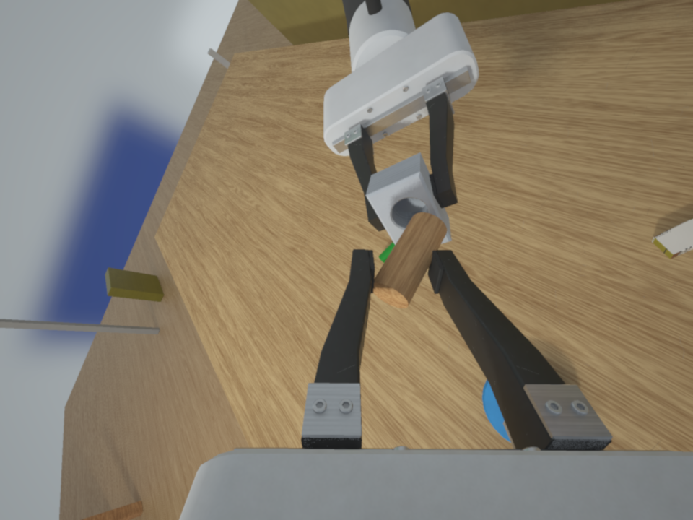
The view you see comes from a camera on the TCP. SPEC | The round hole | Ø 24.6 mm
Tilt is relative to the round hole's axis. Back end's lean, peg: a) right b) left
b
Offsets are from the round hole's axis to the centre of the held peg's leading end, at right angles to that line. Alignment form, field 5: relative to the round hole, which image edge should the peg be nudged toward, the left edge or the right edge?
Left edge
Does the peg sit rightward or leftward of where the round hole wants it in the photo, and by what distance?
Rightward, 12.3 mm
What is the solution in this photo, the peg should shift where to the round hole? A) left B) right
A
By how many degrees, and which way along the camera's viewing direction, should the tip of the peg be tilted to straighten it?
15° away from the camera
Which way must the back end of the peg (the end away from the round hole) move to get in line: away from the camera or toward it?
Toward it
